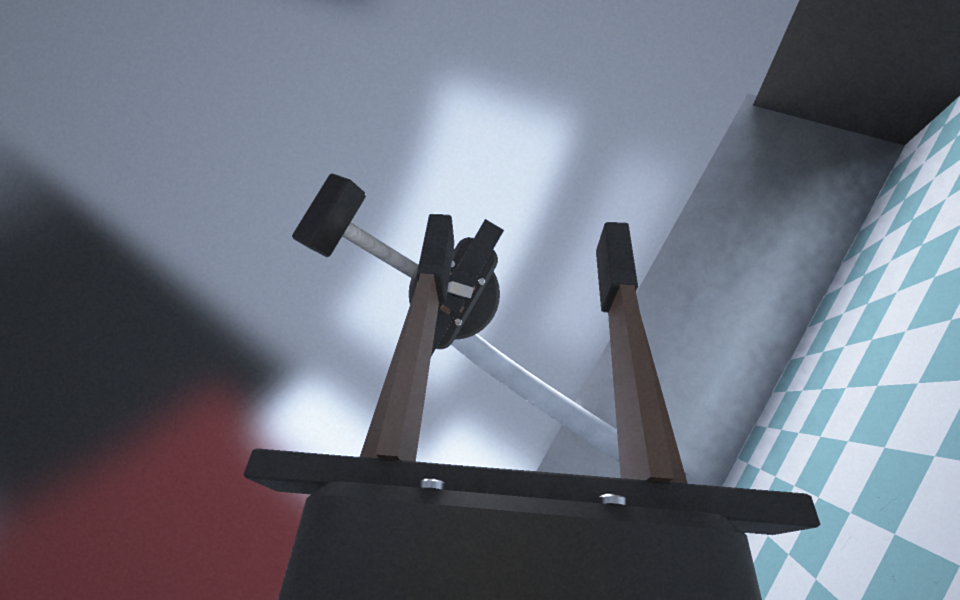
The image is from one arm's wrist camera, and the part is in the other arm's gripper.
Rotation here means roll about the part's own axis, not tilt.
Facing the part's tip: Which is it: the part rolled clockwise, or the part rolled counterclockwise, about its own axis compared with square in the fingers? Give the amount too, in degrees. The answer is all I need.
counterclockwise, 13°
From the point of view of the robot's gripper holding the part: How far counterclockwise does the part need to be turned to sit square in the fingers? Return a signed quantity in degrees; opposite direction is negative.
13
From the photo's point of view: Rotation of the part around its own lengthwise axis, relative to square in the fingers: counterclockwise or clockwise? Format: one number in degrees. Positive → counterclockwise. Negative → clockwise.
13
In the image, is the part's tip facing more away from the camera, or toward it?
toward
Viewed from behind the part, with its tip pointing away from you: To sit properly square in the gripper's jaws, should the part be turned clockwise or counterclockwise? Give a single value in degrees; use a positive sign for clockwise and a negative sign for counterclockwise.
-13
